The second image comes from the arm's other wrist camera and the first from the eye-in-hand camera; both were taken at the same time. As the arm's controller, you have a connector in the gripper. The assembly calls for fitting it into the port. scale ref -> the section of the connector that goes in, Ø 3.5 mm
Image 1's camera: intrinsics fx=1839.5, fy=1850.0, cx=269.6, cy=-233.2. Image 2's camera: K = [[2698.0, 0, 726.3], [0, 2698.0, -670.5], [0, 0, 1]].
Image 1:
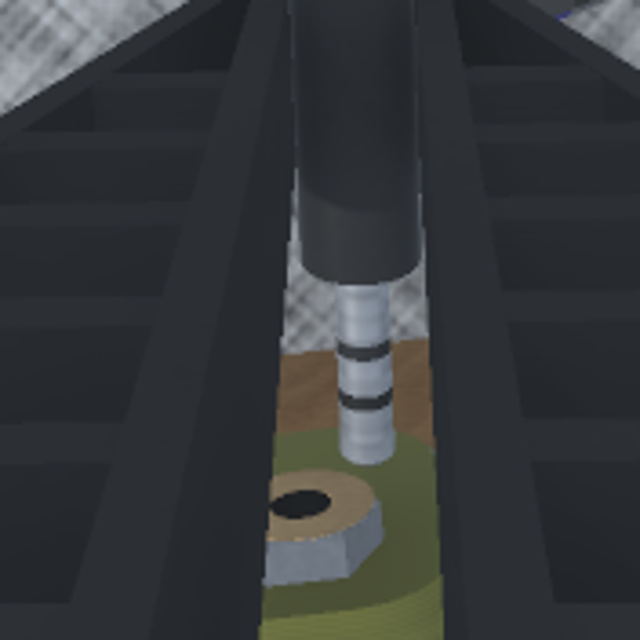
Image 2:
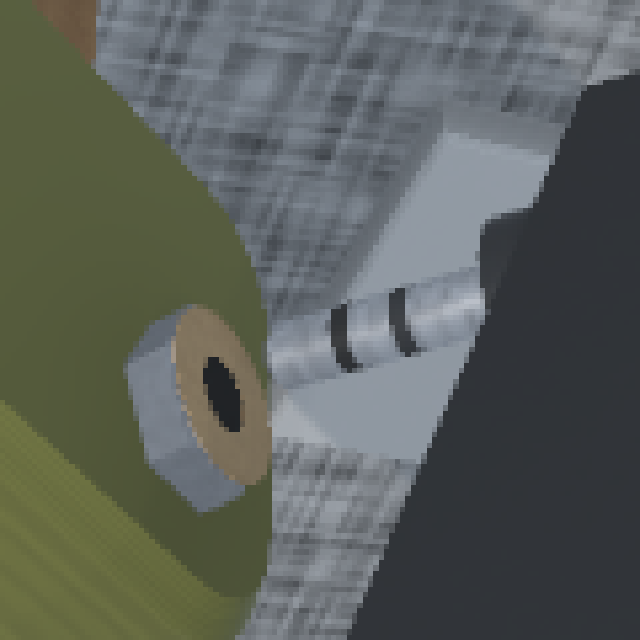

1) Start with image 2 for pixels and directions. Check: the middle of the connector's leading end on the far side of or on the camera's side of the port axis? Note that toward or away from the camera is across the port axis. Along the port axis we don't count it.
Far side
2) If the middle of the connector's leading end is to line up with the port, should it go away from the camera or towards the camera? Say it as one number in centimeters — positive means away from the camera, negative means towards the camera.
-0.7
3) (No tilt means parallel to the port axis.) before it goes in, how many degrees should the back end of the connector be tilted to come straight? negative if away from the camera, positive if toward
-2.5°
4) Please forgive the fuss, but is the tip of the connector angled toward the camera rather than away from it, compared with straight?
No
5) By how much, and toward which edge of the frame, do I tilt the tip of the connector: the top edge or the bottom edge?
8.4° toward the bottom edge
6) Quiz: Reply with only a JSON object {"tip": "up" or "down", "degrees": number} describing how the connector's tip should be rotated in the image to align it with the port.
{"tip": "down", "degrees": 8.4}
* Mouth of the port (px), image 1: [300, 504]
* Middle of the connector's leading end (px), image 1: [367, 456]
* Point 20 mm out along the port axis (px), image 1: [264, 191]
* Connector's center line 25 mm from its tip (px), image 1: [355, 93]
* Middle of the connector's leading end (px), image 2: [274, 358]
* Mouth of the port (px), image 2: [223, 394]
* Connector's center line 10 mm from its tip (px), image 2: [441, 311]
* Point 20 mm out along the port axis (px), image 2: [563, 234]
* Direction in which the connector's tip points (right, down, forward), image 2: [-0.93, 0.33, 0.19]
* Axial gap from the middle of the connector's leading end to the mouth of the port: 0.0 cm
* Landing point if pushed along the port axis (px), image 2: [269, 361]
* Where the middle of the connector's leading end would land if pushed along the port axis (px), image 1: [368, 461]
